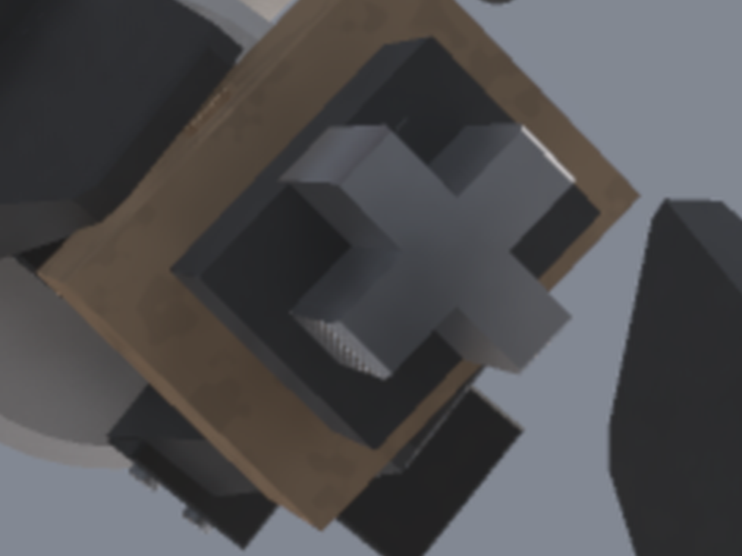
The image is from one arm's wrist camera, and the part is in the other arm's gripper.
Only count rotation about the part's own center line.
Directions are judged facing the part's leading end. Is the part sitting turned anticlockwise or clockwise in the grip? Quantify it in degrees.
Clockwise, 5.1°
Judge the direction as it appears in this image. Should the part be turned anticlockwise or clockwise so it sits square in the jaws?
Anticlockwise
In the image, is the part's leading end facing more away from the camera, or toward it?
Toward
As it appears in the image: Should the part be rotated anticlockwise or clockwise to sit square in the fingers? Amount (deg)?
Anticlockwise, 5.1°
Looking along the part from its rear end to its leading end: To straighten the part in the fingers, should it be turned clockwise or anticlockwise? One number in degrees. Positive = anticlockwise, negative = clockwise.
-5.1
